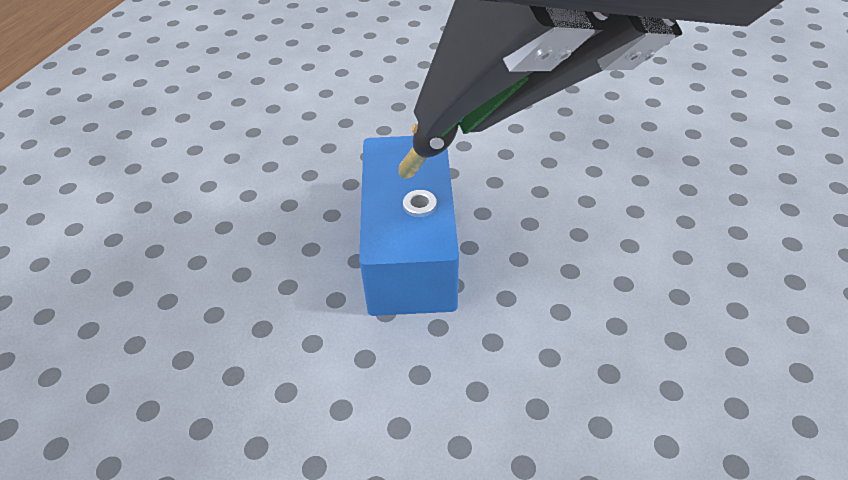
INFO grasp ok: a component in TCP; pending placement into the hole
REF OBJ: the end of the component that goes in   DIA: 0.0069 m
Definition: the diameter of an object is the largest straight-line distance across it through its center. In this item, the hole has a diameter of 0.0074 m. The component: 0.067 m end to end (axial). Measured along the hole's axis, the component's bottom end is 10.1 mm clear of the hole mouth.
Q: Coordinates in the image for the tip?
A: (403, 174)

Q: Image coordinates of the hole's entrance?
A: (419, 200)

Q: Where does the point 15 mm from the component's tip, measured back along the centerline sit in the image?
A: (421, 150)

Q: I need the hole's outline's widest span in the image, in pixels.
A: 18

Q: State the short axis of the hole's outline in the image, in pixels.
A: 13

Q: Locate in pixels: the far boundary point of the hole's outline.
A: (419, 194)

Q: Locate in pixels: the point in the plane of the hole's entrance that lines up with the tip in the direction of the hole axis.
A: (404, 193)

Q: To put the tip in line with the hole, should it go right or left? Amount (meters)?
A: 0.006 m right

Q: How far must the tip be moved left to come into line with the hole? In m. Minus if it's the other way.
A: -0.006

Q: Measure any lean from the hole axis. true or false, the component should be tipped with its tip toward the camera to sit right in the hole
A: true

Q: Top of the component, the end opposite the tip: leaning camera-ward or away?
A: Camera-ward

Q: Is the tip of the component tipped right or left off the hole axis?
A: left

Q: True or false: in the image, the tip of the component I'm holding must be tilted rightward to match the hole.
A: True

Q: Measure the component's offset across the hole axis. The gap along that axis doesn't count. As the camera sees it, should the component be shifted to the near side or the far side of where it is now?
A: the near side

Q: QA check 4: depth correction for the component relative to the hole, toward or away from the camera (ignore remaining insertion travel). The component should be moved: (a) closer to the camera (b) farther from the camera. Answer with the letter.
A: a
